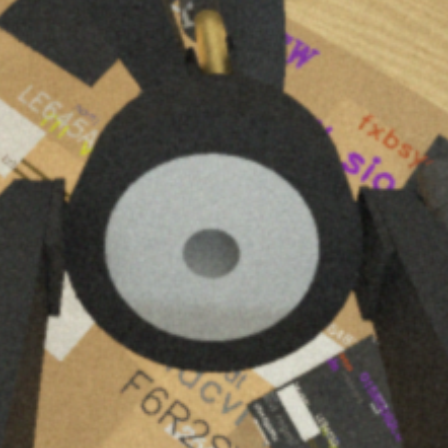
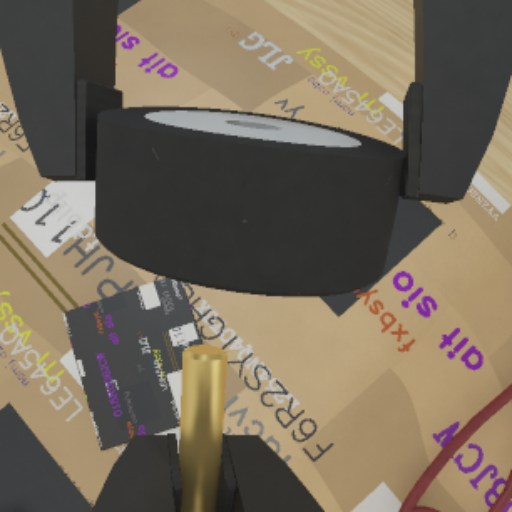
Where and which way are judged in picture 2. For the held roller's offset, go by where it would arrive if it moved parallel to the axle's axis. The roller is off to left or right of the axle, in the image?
Right

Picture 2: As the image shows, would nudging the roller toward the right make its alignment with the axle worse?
Yes

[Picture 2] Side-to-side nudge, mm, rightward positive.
-4.6 mm

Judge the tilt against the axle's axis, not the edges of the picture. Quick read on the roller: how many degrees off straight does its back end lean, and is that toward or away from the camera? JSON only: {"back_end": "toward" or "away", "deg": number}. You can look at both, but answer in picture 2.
{"back_end": "toward", "deg": 12}

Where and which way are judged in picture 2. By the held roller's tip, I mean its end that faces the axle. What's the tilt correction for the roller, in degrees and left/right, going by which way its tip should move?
4° right
